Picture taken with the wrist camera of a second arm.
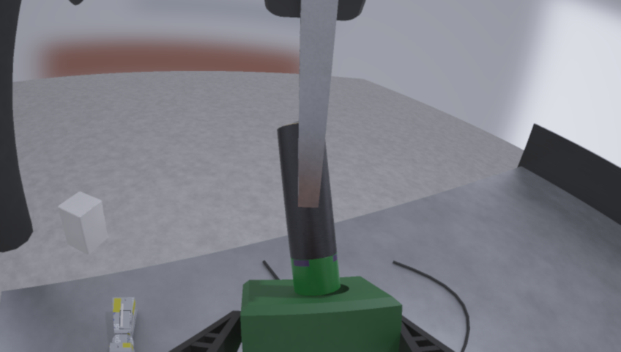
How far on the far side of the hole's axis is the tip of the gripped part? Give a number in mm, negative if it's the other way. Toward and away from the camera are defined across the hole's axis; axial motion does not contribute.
-4.4
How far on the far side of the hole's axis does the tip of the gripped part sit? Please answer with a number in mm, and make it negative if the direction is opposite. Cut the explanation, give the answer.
-4.4
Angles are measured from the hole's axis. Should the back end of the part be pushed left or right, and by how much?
Right, 6°
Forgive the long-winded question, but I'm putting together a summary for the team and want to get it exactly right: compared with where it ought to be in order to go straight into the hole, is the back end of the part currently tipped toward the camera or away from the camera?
Toward
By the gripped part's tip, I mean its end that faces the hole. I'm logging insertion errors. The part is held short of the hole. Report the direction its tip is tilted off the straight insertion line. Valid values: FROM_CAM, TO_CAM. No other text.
FROM_CAM
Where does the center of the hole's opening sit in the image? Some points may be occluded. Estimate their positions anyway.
(322, 288)
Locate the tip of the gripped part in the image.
(317, 289)
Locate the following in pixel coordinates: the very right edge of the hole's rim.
(349, 288)
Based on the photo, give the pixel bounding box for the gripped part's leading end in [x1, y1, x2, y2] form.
[294, 282, 340, 296]
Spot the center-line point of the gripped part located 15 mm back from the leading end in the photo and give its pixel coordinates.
(312, 242)
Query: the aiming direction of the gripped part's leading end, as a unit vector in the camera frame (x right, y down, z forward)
[0.10, 0.99, -0.04]
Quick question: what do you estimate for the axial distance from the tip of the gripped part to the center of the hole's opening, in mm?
0.9
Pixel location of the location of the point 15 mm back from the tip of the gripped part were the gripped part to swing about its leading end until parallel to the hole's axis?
(317, 241)
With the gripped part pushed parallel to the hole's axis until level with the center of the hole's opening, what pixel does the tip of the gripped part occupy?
(317, 291)
